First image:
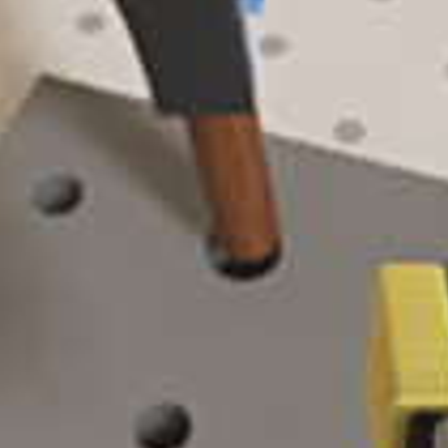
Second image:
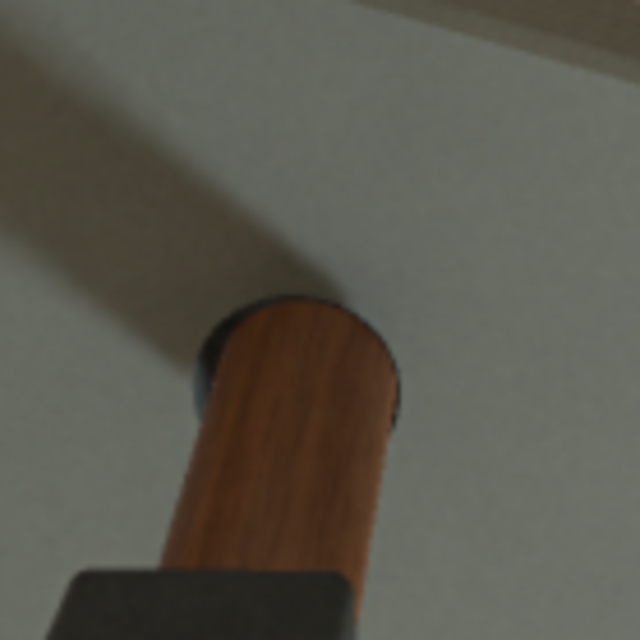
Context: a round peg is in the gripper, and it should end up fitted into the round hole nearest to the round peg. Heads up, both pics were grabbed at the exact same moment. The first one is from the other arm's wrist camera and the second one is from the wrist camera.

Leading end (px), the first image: [248, 233]
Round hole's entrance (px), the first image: [243, 248]
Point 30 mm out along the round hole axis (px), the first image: [235, 170]
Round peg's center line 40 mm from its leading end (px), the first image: [222, 122]
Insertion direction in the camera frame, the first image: [0.04, 0.54, 0.84]
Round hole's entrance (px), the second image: [296, 392]
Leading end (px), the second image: [307, 383]
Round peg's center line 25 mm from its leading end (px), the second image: [274, 524]
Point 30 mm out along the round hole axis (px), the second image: [286, 561]
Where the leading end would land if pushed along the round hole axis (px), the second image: [308, 368]
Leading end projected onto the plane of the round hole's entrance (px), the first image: [249, 240]
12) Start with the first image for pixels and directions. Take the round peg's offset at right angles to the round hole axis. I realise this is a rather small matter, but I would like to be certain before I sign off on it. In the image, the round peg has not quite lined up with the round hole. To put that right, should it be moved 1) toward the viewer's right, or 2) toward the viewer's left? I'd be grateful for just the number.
2
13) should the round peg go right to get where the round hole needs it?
no
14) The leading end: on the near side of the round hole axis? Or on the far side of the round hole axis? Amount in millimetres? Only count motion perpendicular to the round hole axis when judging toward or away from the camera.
Far side, 2.0 mm
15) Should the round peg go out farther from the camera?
No
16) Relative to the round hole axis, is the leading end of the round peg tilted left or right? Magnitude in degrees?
Right, 4.4 degrees
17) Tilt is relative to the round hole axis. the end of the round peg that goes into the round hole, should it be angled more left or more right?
left
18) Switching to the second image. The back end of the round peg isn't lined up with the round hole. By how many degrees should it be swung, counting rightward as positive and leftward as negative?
+4.4°
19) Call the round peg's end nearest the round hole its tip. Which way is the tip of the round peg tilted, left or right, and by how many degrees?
Right, 4.4 degrees
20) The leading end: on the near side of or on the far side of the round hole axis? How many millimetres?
Near side, 2.3 mm
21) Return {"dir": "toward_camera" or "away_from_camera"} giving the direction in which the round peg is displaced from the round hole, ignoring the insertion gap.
{"dir": "toward_camera"}
